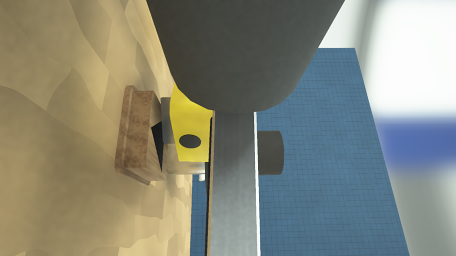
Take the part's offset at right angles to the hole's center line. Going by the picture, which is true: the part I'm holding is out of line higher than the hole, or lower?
higher

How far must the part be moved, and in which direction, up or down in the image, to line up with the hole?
10 mm down

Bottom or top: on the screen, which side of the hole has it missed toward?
top

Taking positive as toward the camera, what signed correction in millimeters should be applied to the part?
+7 mm

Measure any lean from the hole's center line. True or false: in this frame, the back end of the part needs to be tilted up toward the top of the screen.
True
